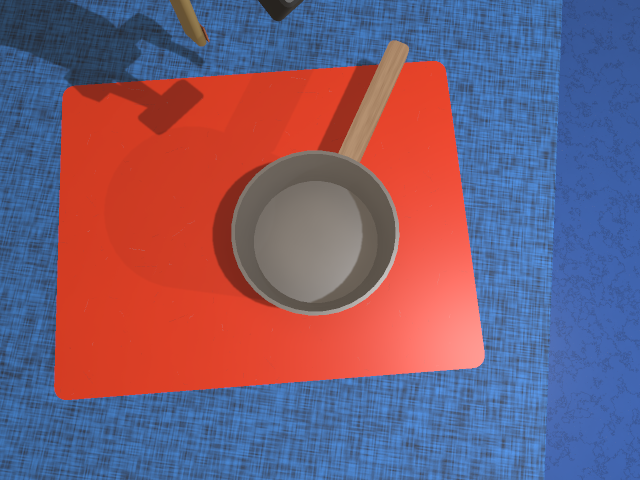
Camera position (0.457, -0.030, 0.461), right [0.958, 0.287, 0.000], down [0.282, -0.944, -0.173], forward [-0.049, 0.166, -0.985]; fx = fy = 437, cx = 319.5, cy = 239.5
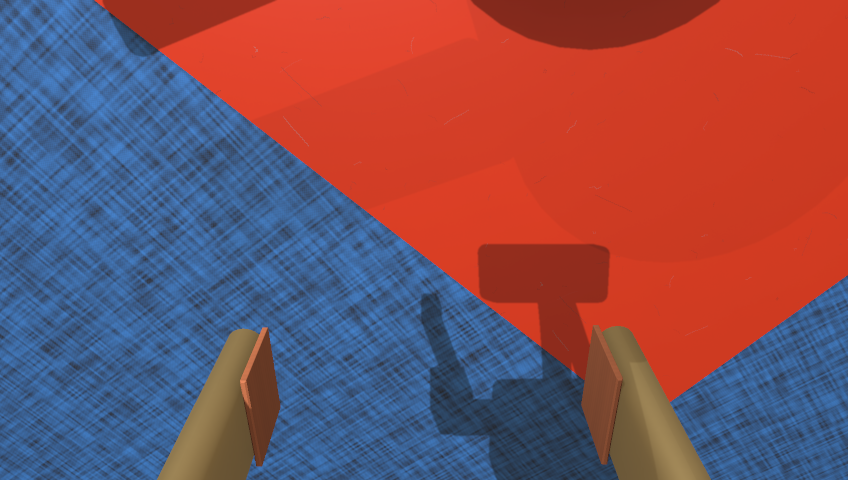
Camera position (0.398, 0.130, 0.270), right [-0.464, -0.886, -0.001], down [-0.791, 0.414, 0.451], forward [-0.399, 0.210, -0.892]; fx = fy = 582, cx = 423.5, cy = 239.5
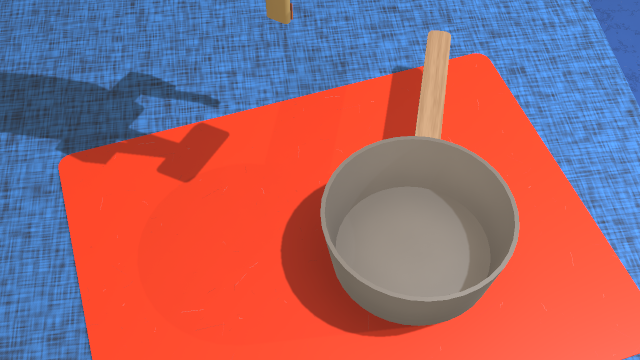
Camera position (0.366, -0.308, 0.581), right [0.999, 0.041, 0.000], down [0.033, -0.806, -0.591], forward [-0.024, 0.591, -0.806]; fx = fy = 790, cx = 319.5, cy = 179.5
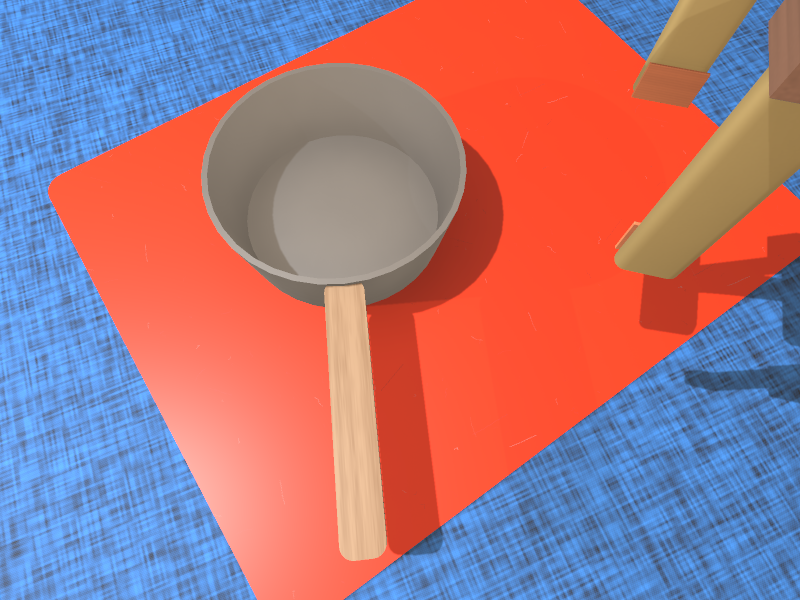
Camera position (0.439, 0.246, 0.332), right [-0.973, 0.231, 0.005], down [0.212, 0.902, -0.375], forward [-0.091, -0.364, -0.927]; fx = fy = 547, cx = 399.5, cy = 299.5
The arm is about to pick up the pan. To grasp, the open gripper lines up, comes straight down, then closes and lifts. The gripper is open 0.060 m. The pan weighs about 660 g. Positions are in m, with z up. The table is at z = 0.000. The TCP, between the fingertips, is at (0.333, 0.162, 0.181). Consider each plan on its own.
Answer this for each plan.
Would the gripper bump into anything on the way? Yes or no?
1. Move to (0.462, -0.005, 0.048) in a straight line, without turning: Yes
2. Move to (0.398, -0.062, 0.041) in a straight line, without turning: Yes
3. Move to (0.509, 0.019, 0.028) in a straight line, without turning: Yes
